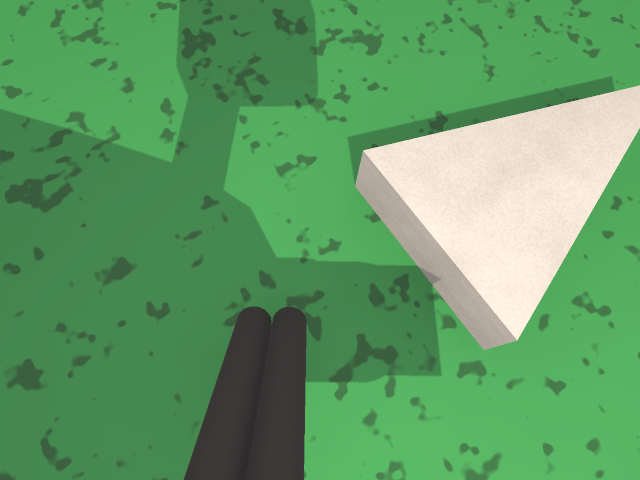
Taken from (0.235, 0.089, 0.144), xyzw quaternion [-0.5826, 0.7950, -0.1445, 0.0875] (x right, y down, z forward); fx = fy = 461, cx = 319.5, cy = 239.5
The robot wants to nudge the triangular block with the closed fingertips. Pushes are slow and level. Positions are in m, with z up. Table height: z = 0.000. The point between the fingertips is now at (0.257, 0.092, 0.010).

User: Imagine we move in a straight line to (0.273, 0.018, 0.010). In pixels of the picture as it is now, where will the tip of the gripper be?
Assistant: (480, 212)

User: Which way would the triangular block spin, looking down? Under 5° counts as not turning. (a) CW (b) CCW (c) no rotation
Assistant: c
